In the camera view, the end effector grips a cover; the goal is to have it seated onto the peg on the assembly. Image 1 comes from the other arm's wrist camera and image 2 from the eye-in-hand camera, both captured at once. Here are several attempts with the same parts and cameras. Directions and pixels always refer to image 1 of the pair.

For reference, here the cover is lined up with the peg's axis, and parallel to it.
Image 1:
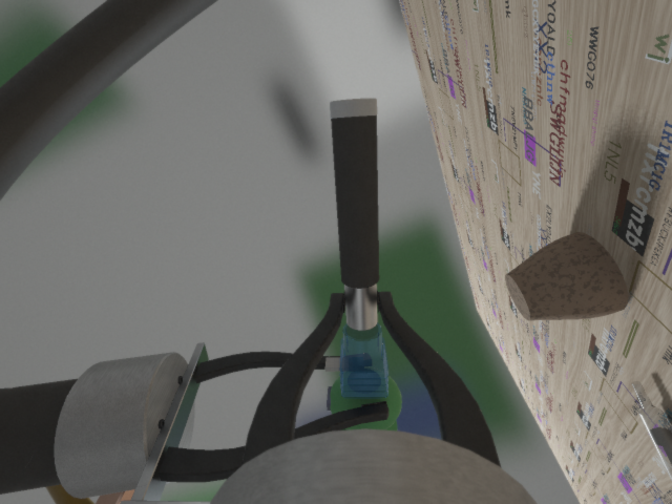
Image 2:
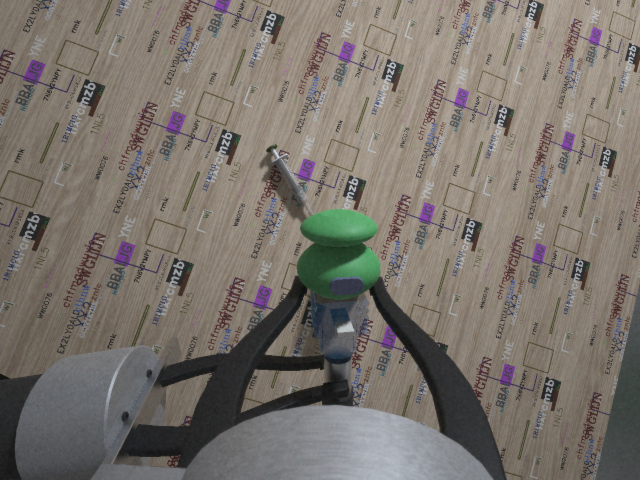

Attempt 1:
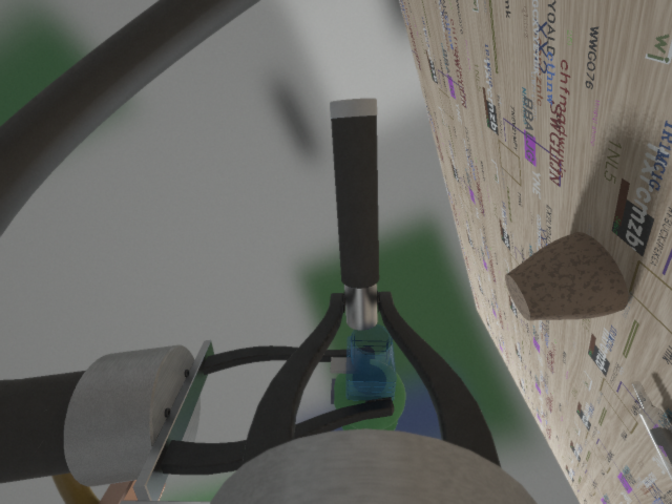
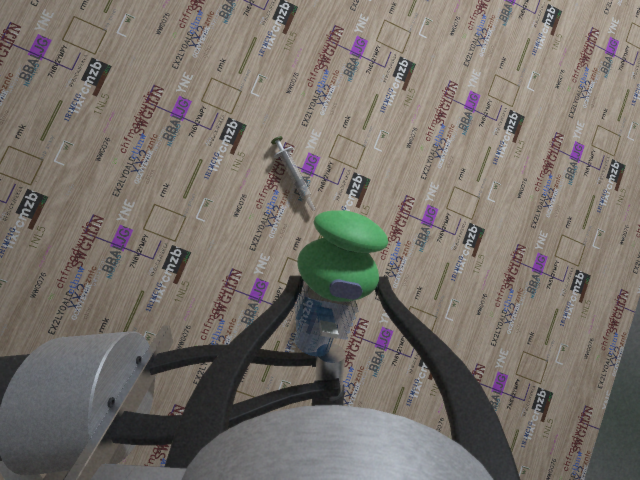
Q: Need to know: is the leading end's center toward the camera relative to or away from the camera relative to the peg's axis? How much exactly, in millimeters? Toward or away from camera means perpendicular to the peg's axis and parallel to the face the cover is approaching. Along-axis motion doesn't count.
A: Toward, 12 mm
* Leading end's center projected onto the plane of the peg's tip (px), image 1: [371, 332]
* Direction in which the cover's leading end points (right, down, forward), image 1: [-0.03, -0.81, -0.58]

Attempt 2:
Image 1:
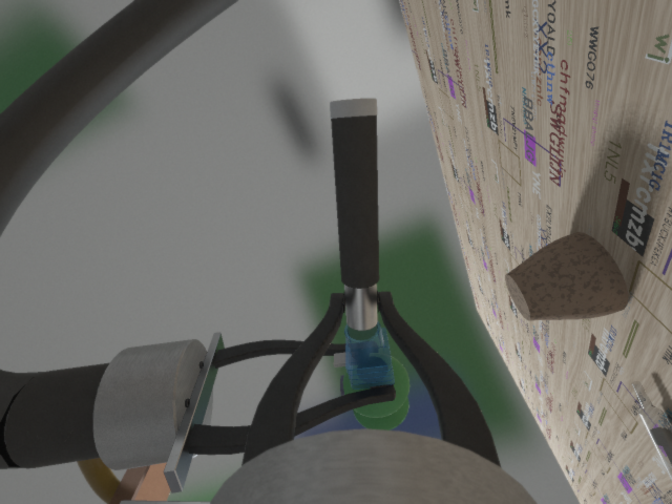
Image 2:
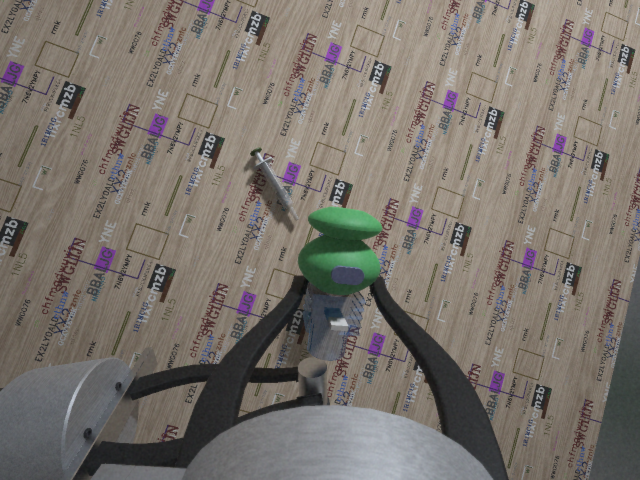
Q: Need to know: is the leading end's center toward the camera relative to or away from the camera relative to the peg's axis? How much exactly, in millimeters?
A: Away, 9 mm
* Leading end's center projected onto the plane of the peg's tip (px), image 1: [361, 313]
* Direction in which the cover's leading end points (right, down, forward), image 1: [-0.21, -0.83, -0.51]

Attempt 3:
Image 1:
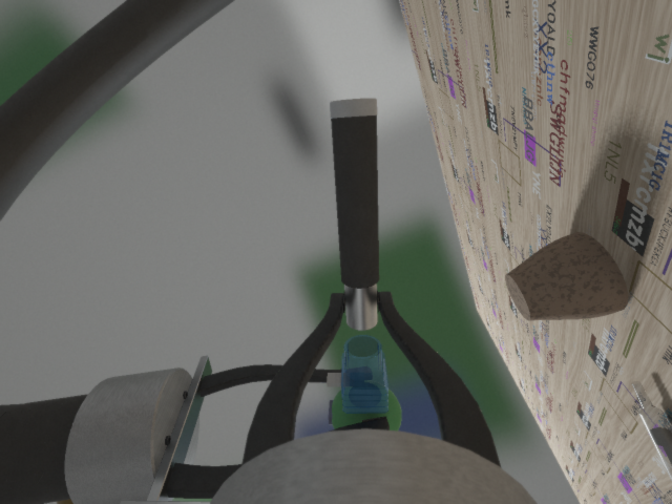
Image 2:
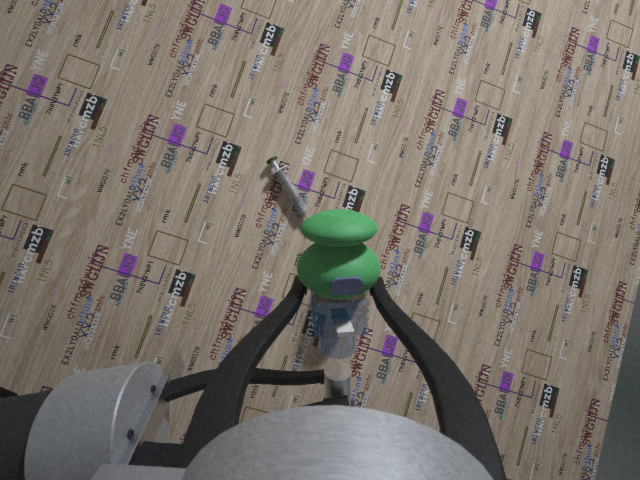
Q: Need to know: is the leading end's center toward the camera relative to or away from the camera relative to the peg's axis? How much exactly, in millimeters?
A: 0 mm
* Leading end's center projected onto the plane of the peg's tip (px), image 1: [361, 321]
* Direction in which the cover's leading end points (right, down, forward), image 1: [-0.07, -0.92, -0.38]

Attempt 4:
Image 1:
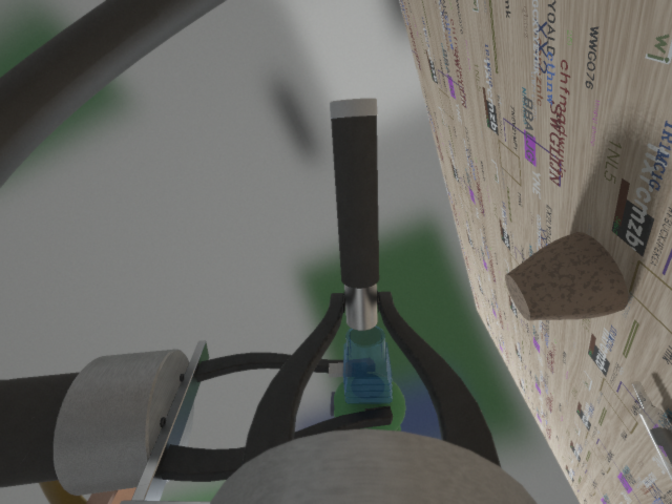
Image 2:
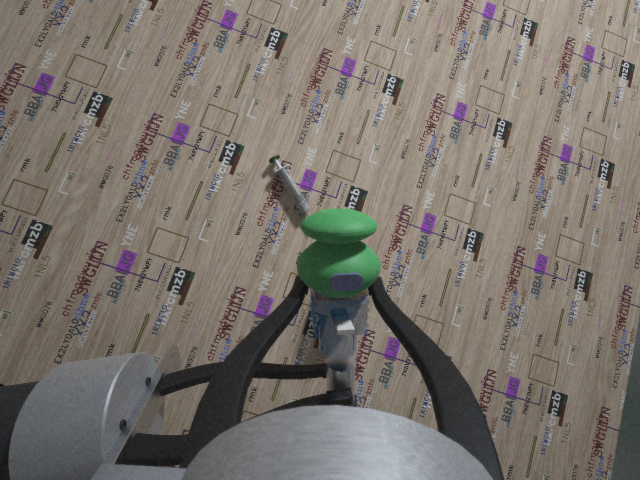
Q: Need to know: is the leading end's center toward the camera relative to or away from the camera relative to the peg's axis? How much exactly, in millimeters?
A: Toward, 2 mm
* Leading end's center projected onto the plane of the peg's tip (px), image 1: [364, 322]
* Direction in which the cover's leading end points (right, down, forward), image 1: [-0.07, -0.92, -0.38]

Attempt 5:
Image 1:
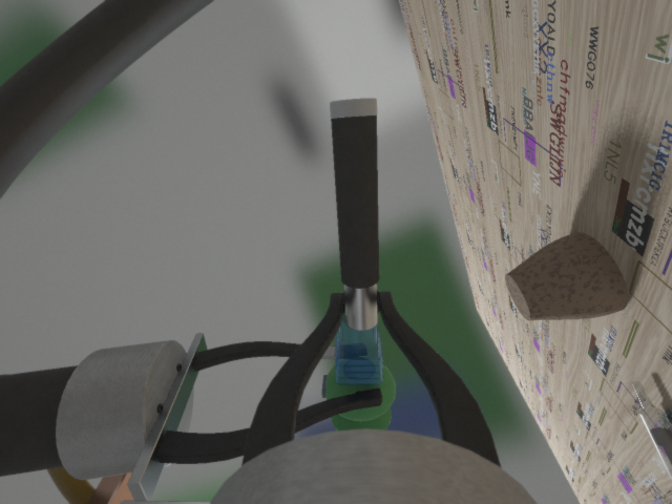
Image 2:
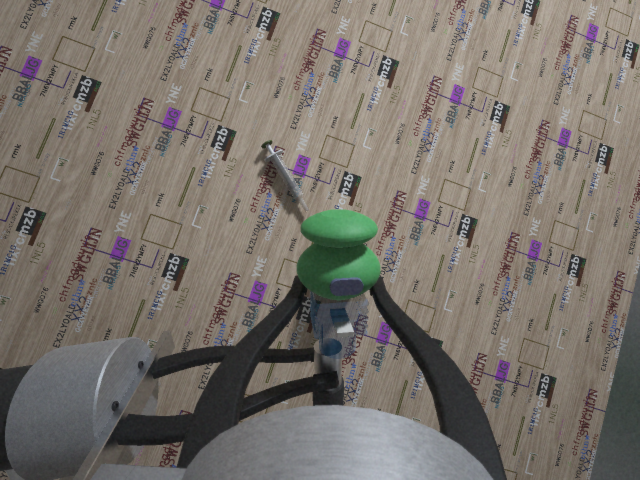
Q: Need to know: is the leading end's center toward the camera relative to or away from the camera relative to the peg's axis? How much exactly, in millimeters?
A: Away, 6 mm
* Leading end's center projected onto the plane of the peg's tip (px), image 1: [357, 315]
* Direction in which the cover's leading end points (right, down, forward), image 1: [-0.05, -0.92, -0.38]
